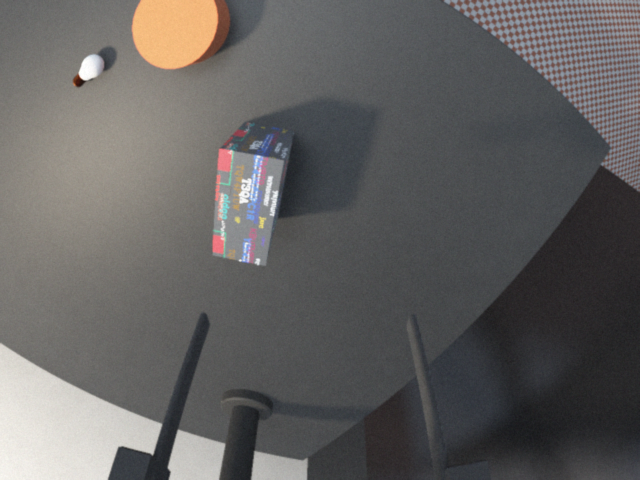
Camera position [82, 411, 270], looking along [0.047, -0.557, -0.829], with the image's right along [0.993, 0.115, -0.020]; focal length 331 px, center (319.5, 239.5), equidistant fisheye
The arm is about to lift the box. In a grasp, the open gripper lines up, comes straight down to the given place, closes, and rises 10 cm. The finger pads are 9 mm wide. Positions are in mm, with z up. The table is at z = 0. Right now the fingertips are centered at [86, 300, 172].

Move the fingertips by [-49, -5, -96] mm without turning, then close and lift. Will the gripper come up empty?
Yes.

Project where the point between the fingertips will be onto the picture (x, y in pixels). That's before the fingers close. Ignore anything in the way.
[242, 214]

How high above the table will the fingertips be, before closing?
76 mm

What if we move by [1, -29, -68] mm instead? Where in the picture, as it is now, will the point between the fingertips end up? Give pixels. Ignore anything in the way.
[309, 274]

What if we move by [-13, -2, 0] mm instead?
[277, 323]
